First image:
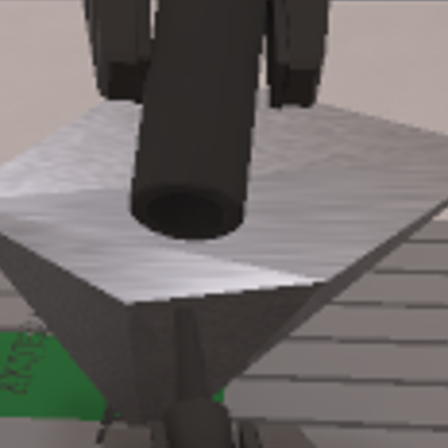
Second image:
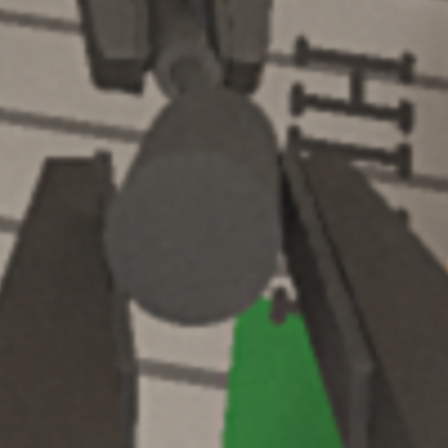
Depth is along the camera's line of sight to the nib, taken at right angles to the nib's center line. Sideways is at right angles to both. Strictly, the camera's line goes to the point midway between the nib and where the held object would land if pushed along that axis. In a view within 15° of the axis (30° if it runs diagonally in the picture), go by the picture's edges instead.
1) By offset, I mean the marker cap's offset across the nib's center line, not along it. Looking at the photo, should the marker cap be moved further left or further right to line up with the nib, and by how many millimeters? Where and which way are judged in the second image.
Further right, 1.0 mm
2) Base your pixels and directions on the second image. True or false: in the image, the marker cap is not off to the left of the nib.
False
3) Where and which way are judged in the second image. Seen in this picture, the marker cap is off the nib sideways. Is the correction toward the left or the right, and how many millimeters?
Toward the right, 1.0 mm
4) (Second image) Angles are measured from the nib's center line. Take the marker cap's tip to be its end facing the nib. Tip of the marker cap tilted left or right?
Right
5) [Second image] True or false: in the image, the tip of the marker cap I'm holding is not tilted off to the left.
True
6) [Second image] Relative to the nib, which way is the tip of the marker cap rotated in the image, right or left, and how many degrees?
Right, 4.3 degrees
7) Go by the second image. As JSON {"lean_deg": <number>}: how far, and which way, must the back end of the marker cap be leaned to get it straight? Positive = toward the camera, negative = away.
{"lean_deg": -15.1}
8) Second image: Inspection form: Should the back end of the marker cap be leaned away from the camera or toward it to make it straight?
The back end should be leaned 15.1° away from the camera.
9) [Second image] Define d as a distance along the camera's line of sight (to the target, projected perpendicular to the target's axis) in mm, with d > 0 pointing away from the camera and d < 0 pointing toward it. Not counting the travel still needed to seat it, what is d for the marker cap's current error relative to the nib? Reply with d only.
-0.6
